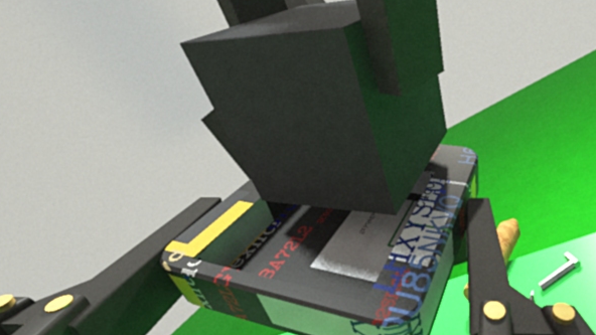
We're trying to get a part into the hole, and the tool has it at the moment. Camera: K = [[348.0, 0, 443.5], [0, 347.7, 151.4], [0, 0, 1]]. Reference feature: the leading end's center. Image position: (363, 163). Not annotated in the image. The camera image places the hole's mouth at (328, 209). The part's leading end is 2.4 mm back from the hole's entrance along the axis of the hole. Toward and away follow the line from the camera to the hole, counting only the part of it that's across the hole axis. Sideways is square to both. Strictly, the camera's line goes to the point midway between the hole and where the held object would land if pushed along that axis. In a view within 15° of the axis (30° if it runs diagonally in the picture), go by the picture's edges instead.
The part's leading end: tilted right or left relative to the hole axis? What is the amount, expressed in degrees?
4.0 degrees right
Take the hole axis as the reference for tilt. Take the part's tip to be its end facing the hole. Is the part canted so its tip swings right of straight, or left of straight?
Right
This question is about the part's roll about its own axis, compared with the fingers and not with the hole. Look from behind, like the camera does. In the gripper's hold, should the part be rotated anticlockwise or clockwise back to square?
It should be rotated clockwise by 17.6 degrees.
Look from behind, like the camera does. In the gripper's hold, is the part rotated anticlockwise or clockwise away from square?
It's rotated anticlockwise by 17.6 degrees.
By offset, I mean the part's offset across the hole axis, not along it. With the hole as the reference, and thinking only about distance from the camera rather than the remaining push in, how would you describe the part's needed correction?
Closer to the camera
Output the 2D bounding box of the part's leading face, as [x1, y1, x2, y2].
[262, 130, 447, 216]
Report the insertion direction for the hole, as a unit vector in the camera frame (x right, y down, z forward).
[0.06, 0.84, 0.53]
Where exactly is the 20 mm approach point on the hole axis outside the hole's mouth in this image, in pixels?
(313, 158)
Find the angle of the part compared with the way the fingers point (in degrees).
0.0
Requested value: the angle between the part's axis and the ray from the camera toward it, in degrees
60.6
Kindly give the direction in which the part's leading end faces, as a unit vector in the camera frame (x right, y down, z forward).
[0.14, 0.85, 0.51]
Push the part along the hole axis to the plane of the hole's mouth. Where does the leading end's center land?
(364, 168)
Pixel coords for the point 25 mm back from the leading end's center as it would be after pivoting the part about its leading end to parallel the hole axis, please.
(349, 103)
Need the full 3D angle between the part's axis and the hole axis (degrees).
5.0
